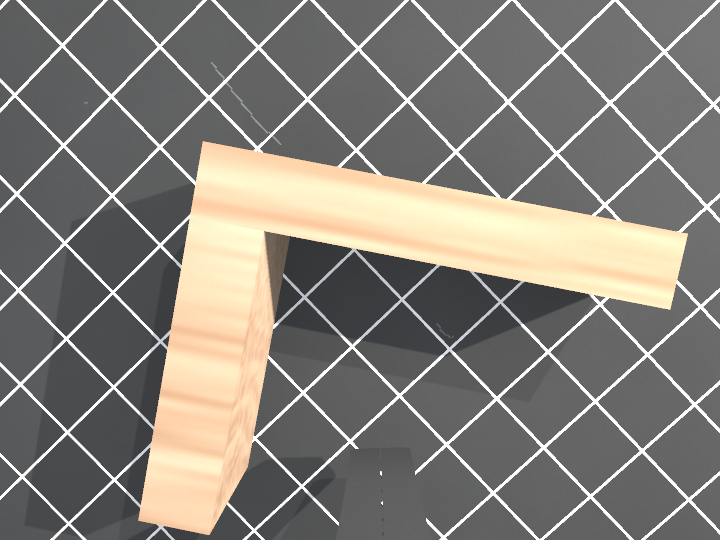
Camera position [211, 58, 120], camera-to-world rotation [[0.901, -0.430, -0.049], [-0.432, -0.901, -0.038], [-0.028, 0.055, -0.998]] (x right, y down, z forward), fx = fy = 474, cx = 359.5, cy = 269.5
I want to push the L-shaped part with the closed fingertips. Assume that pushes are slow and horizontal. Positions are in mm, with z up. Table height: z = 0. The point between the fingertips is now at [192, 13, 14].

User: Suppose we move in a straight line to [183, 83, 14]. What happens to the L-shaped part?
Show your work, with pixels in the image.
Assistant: The push goes from [380, 456] to [210, 199].
In the image, it goes mostly up.
The center of mass is at [344, 281].
The push's line passes left of the center of mass.
Pushing up, left of the center of mass, turns it clockwise.
Answer: It slides, and turns clockwise by about 25° (seen from above).
